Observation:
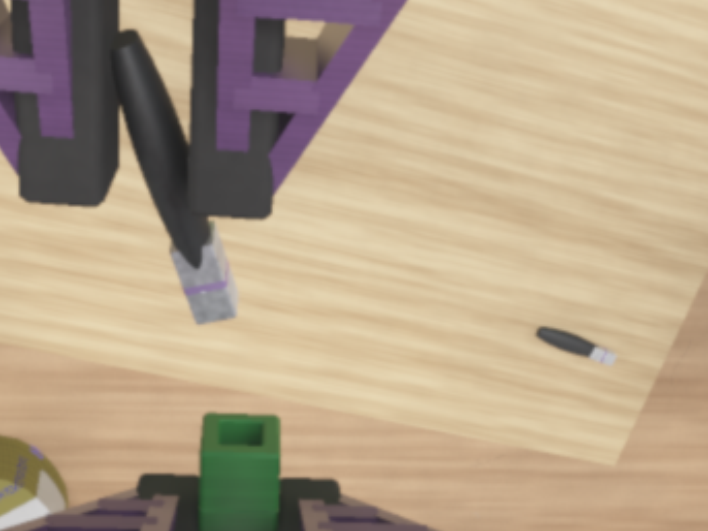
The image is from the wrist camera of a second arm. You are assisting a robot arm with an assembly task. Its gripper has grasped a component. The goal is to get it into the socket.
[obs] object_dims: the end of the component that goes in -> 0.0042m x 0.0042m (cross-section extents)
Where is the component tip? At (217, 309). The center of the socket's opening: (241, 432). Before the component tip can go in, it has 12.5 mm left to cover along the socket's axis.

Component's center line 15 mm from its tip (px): (172, 179)
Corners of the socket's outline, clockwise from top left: (219, 419), (263, 421), (263, 445), (218, 443)
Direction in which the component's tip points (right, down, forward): [0.23, 0.75, 0.62]
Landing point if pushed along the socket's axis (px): (215, 417)
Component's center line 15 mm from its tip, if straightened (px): (220, 162)
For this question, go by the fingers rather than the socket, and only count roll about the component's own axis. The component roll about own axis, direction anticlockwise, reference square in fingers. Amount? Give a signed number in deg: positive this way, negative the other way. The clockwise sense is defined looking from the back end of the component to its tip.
+1.8
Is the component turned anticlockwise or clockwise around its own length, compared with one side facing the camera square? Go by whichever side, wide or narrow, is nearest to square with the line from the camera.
Clockwise
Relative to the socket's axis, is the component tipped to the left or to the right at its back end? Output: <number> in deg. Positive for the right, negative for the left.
-16.7
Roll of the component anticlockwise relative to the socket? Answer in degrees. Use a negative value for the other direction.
-2.3
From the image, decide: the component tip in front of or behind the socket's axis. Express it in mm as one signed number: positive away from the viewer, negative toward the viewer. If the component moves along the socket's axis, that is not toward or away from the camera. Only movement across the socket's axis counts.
+2.7
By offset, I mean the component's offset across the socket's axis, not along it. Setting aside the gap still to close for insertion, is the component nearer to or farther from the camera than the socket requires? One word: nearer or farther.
farther
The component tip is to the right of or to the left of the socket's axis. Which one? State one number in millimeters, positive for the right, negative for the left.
-2.7
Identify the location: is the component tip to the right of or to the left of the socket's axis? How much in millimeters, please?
2.7 mm left
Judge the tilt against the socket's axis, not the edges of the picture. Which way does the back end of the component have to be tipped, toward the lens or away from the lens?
Away from the lens
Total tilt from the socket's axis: 19.5°
